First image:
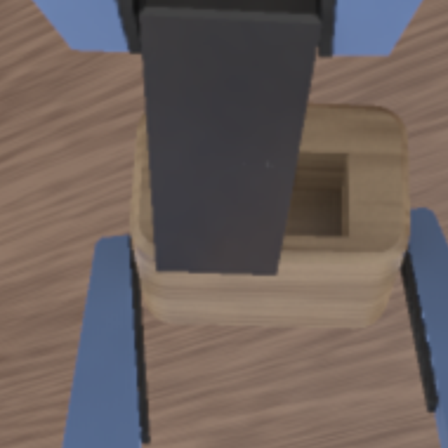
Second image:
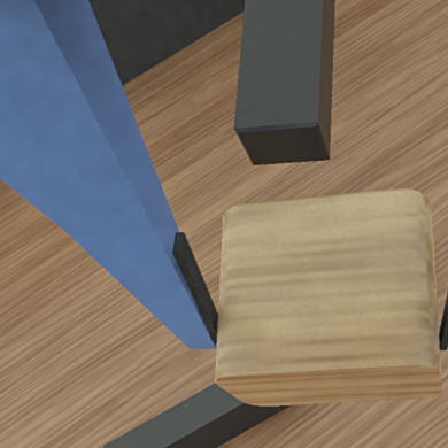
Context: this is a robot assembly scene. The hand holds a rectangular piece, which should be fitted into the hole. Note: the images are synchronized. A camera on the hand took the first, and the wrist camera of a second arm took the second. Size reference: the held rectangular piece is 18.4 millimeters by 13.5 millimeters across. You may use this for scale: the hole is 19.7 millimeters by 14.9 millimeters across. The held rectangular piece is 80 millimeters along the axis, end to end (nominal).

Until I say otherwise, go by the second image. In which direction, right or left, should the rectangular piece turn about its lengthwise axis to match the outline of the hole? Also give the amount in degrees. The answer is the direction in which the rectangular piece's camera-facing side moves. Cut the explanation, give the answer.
0 degrees
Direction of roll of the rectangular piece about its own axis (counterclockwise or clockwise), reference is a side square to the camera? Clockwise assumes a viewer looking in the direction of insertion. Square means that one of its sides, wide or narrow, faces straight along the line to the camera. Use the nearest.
clockwise
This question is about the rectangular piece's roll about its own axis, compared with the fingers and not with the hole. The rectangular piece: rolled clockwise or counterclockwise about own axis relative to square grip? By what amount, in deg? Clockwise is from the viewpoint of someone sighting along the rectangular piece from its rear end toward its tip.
0 degrees
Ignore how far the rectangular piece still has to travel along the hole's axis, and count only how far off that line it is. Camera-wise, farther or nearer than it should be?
Nearer
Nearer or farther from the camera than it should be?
nearer
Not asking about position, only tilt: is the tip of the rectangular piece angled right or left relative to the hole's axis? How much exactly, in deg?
2 degrees left
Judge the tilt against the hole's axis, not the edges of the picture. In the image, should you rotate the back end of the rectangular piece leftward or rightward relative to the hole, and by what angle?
Leftward, 2°
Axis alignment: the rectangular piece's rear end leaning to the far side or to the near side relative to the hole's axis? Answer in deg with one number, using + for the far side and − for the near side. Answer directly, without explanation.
1
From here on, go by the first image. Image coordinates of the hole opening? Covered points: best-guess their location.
(289, 193)
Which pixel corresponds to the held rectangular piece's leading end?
(218, 233)
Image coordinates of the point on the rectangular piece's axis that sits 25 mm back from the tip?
(221, 169)
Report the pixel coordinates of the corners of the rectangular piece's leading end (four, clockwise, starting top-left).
(165, 194), (274, 198), (272, 273), (160, 269)
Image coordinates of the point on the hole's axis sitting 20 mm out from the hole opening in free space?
(294, 146)
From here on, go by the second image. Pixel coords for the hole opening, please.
(343, 216)
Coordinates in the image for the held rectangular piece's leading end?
(283, 146)
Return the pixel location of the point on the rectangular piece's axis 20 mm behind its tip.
(287, 73)
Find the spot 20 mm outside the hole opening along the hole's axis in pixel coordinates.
(342, 142)
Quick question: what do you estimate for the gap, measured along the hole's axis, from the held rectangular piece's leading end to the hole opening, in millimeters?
12.1
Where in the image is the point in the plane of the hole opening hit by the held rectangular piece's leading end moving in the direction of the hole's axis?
(282, 195)
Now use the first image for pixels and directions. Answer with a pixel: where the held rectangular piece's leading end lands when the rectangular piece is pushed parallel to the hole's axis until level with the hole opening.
(219, 258)
